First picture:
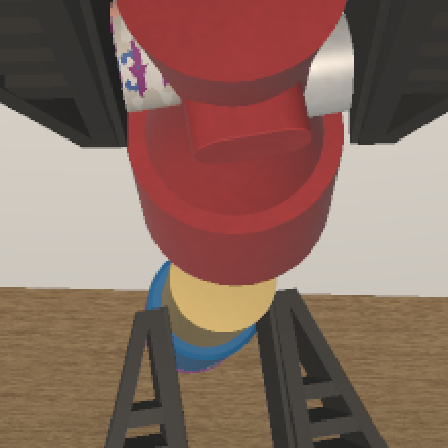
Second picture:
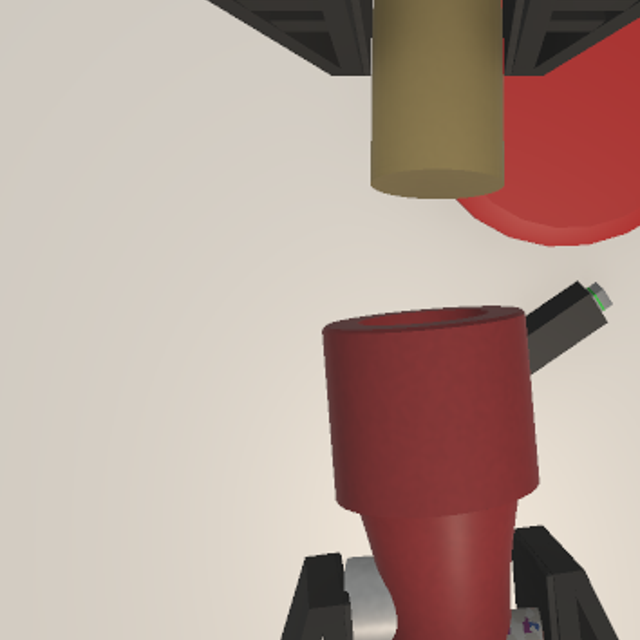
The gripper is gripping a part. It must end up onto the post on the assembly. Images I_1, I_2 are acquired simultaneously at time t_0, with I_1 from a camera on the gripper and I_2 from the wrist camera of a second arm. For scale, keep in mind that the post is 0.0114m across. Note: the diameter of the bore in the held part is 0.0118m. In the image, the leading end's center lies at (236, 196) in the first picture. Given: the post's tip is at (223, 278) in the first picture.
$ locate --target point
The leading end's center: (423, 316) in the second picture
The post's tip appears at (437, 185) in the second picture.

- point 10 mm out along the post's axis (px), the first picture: (233, 265)
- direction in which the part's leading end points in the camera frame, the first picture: [0.00, 0.26, 0.97]
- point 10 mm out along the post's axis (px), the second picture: (437, 303)
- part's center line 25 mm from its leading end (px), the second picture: (447, 598)
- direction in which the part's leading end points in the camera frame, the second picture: [-0.08, -1.00, 0.02]
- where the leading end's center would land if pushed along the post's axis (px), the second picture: (423, 200)
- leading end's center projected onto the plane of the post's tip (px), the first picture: (225, 217)

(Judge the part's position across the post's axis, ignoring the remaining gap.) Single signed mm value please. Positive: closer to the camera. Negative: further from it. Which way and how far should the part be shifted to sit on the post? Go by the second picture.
6.5

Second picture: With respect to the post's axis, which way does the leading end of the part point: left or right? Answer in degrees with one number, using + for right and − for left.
-5

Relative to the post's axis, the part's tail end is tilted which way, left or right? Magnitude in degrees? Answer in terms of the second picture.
right, 5°

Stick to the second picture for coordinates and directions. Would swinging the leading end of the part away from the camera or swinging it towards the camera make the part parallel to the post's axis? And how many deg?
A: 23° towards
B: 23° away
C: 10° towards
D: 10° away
D

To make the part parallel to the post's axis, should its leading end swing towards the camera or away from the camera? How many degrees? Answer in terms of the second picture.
away, 10°

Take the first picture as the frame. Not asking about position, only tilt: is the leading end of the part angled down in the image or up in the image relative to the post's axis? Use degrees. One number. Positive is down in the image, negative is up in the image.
9

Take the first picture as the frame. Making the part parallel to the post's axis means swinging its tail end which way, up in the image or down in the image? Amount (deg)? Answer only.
down, 9°
